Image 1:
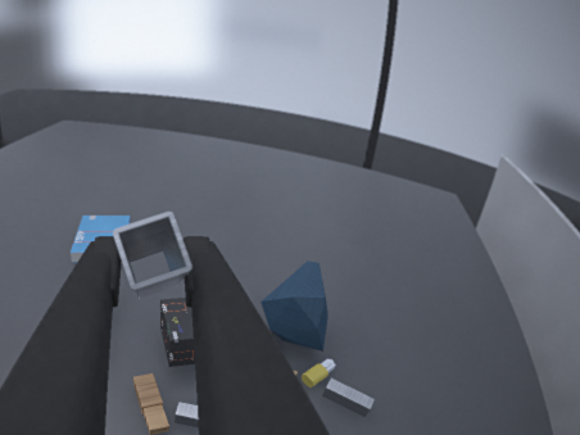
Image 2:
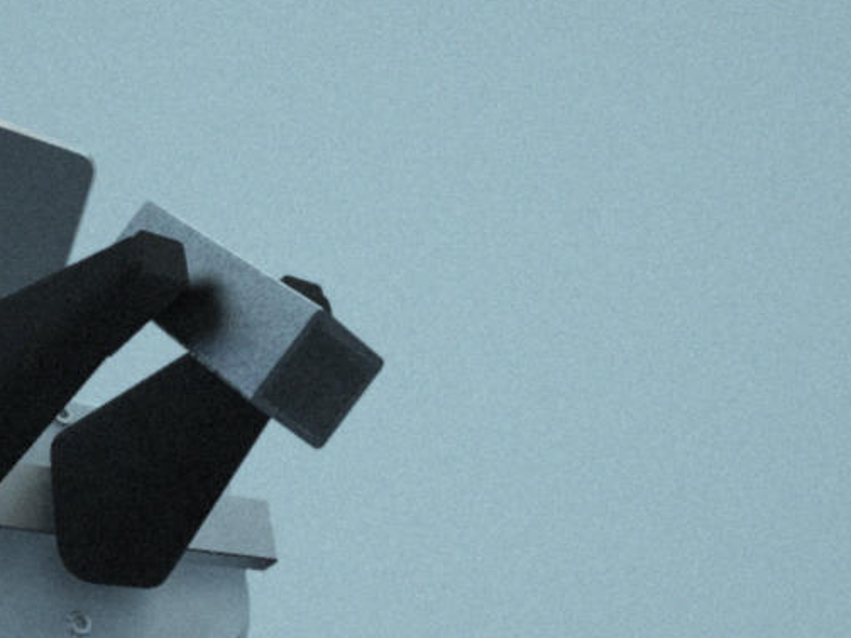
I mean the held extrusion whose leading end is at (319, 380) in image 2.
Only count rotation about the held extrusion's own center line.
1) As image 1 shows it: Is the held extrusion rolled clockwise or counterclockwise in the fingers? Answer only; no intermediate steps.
counterclockwise
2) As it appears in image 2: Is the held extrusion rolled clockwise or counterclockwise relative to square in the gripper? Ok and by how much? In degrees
19° clockwise
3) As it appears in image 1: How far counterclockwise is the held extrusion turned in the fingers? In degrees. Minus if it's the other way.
19
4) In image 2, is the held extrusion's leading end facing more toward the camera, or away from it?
toward
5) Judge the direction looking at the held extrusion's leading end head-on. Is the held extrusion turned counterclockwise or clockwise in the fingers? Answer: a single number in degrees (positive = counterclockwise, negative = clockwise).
-19
